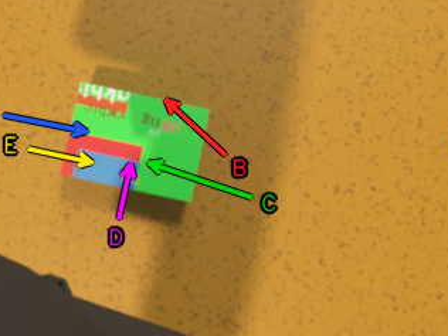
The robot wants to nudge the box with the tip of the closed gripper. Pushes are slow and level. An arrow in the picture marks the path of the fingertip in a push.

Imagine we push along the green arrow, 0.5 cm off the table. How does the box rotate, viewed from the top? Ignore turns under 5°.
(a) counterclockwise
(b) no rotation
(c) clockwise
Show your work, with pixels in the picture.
The push goes from (250, 197) to (149, 163).
In the picture, it goes mostly left.
The center of mass is at (136, 141).
The push's line passes below the center of mass.
Pushing left, below the center of mass, turns it clockwise.
Answer: c
